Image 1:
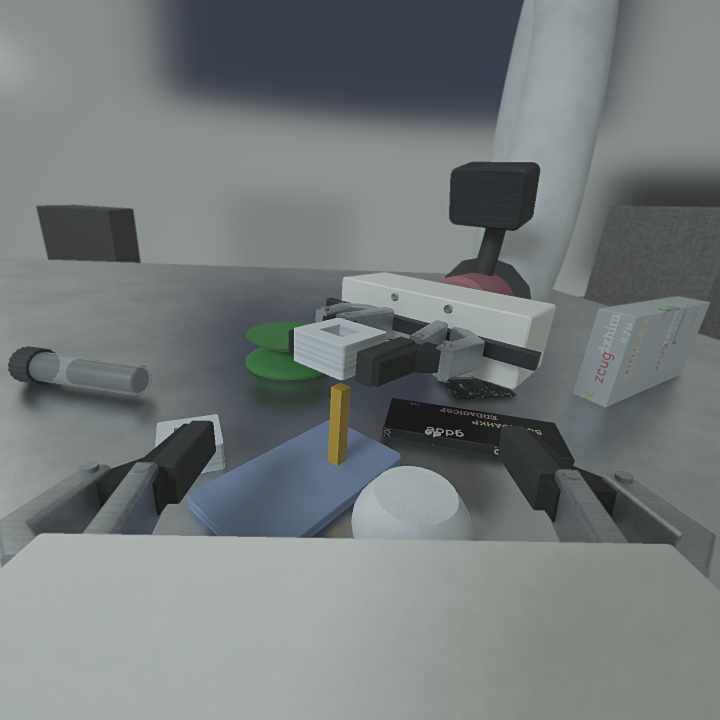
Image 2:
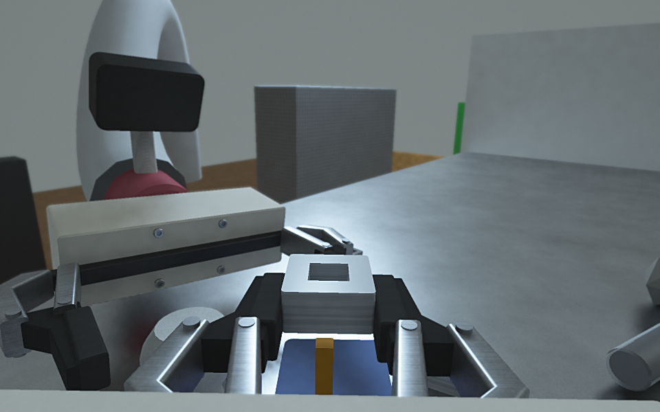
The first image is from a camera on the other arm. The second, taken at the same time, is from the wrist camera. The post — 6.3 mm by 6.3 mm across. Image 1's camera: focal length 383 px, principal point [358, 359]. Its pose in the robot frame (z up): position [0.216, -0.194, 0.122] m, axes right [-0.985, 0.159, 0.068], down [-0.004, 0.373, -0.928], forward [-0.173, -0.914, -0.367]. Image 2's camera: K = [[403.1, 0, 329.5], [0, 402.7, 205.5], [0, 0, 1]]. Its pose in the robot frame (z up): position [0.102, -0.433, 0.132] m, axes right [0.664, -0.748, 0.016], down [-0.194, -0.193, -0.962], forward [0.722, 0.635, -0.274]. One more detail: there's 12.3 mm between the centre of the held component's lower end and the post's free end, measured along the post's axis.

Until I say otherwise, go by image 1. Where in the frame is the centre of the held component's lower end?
[339, 361]

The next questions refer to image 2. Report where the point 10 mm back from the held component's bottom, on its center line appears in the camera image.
[328, 284]

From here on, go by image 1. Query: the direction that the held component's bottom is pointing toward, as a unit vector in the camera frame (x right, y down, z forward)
[-0.07, 0.93, 0.36]

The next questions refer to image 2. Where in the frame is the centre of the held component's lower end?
[328, 310]

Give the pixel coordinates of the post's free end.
[324, 342]

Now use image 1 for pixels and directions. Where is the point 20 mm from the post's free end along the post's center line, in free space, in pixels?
[343, 345]

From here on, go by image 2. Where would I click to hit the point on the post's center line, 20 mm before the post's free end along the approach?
[325, 291]

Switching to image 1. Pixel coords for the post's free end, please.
[341, 387]

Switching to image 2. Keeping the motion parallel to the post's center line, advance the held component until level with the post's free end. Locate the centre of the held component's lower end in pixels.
[327, 341]

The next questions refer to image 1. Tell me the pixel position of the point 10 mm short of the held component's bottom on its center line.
[340, 340]

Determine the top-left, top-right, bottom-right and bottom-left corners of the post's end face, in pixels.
[331, 386], [340, 382], [350, 387], [341, 391]

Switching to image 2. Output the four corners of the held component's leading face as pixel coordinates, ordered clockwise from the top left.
[290, 289], [366, 290], [373, 335], [281, 333]

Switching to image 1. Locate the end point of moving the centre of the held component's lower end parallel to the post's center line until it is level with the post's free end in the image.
[337, 386]

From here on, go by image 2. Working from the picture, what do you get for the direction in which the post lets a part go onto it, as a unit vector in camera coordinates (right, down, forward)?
[-0.02, 0.96, 0.27]

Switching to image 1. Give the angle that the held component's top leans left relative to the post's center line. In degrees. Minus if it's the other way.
-0.2

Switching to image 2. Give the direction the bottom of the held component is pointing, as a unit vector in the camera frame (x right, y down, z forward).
[-0.02, 0.96, 0.28]

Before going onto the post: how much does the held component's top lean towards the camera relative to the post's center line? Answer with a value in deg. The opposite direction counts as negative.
0.4
